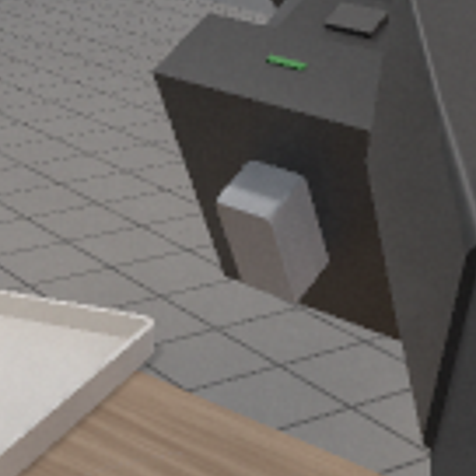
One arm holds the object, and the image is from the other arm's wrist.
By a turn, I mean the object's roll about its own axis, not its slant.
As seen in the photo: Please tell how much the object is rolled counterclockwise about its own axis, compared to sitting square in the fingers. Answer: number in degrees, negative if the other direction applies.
-17.5

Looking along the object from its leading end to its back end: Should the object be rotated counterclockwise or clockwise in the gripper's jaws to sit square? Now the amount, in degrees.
Counterclockwise, 17.5°

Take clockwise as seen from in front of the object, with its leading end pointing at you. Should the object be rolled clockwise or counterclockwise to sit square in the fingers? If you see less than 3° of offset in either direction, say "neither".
Counterclockwise
